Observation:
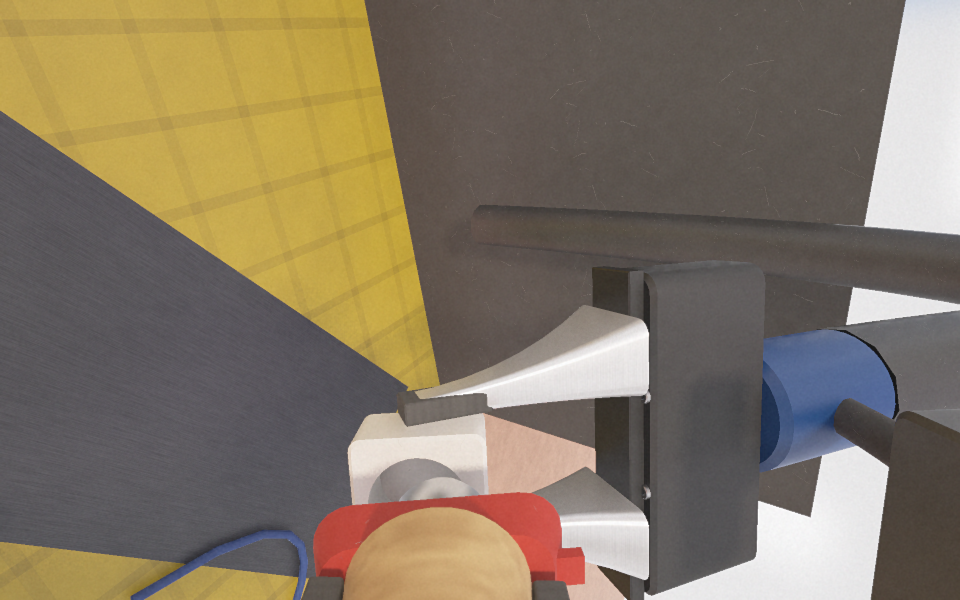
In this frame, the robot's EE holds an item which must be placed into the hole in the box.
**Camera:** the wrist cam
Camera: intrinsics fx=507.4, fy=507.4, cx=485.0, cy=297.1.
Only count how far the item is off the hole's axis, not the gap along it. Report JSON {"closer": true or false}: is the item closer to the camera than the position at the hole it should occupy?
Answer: {"closer": true}
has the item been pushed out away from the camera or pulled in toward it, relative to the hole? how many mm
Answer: pulled in toward the camera, 2.5 mm
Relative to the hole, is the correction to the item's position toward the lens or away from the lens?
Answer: Away from the lens
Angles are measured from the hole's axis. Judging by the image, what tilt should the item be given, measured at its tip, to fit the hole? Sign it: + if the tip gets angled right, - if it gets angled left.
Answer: 2°
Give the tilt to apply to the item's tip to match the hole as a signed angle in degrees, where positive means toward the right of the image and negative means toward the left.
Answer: +2°
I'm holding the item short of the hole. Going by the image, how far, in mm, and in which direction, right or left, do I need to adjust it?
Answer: 6.5 mm, left
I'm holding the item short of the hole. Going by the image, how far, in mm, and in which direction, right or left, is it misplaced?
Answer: 6.5 mm, right
